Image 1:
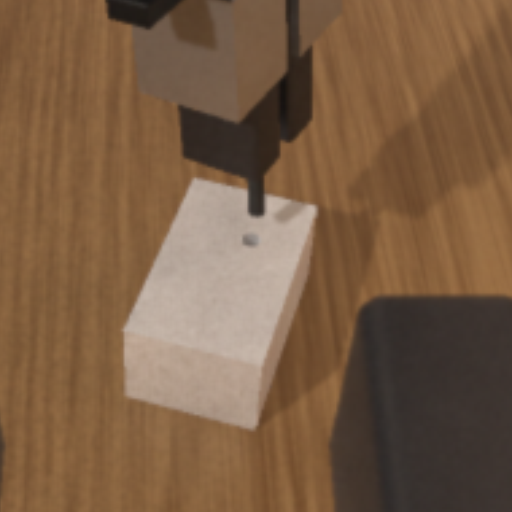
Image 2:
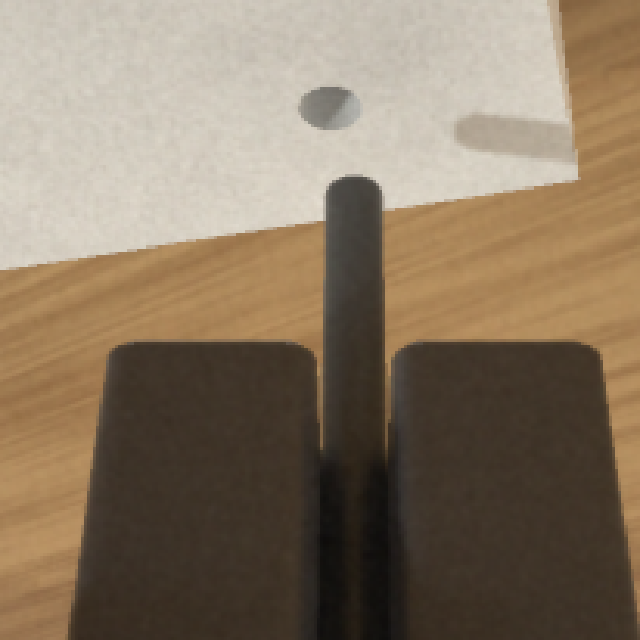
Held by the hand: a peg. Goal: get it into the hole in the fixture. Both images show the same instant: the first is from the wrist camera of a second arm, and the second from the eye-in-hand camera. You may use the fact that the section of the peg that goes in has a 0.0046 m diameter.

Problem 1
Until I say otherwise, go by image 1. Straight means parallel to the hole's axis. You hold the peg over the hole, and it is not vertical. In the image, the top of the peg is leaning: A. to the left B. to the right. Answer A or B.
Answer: A
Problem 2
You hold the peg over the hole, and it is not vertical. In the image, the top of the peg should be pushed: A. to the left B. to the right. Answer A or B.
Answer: B
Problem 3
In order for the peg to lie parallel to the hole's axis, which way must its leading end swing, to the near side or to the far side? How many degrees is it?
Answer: Far side, 2.5°
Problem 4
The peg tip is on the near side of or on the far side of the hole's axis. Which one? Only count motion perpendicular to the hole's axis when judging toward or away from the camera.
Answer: Far side
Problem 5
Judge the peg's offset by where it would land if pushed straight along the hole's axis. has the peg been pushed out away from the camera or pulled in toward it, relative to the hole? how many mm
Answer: pushed out away from the camera, 1.7 mm
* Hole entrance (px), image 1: [251, 240]
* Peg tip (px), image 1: [256, 212]
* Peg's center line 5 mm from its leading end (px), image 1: [256, 198]
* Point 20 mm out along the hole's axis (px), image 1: [255, 187]
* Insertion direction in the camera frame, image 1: [0.00, 0.66, 0.75]
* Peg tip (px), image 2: [354, 195]
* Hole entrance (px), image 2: [330, 108]
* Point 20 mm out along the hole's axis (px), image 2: [328, 306]
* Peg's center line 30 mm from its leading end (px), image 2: [354, 519]
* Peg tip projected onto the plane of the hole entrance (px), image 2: [354, 109]
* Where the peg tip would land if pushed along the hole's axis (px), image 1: [254, 235]
